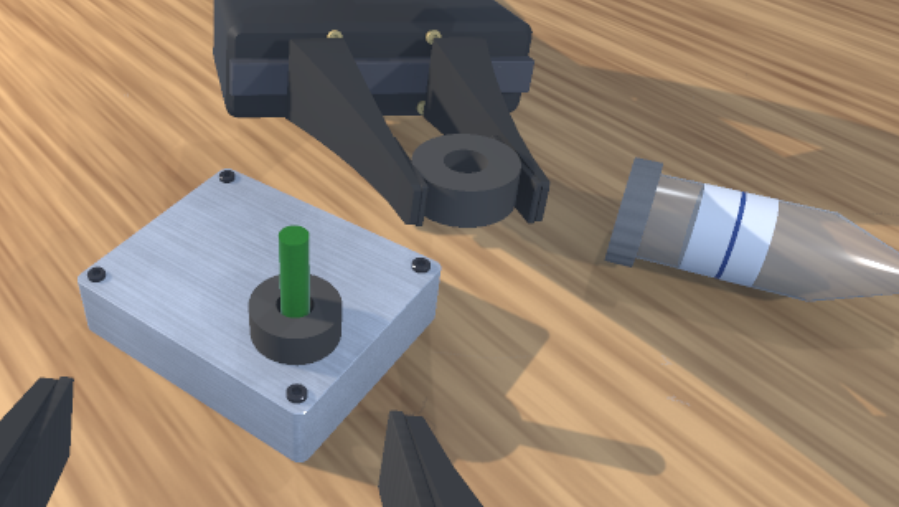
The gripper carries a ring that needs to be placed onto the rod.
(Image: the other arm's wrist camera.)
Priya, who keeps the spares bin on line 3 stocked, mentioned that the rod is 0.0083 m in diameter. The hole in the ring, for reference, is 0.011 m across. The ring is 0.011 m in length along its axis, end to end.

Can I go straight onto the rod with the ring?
Not yet. Tilt the ring's top 2.8° towards the camera, pivoting on its leading end. Shift the ring 42.9 mm left and 9.1 mm towards the camera. Then push it straight on.
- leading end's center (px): [461, 197]
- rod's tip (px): [293, 235]
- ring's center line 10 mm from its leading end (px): [465, 165]
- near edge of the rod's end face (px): [292, 245]
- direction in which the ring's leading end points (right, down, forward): [0.07, 0.79, 0.61]
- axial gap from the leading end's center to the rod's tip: 8.5 mm
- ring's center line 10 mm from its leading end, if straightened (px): [466, 166]
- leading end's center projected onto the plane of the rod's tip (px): [458, 223]
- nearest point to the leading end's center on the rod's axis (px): [293, 210]
